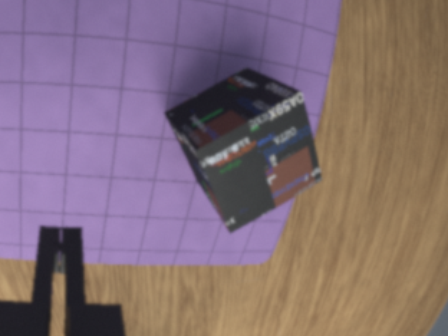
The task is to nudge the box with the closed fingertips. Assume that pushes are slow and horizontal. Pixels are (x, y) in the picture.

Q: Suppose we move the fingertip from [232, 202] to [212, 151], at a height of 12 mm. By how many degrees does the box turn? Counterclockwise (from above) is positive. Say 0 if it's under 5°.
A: -35
